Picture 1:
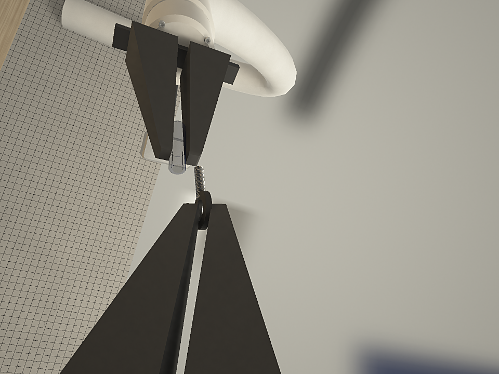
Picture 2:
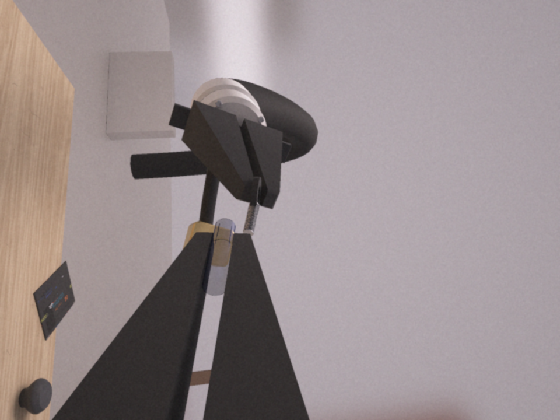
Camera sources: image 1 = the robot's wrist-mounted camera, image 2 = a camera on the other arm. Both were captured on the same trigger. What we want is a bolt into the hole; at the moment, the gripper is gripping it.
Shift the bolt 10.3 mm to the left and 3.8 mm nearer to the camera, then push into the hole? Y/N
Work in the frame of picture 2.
No. Tilt the bolt's back end 4° to the left and 12° further from the camera, pivoting on its tip. Then make that move, and slide it straight in.
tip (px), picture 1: (198,168)
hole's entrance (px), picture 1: (177,168)
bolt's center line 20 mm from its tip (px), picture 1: (201,202)
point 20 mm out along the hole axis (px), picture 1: (177,197)
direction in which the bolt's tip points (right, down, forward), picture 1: [-0.15, -0.85, 0.50]
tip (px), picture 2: (248,233)
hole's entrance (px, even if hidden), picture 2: (225,226)
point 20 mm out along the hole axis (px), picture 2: (229,201)
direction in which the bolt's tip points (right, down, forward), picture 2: [-0.08, 0.71, -0.70]
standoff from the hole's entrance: 1.9 mm
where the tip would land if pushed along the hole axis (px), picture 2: (248,235)
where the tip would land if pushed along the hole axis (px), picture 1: (198,165)
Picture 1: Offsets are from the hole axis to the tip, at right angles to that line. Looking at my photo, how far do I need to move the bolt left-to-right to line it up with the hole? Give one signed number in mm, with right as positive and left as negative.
-10.8 mm
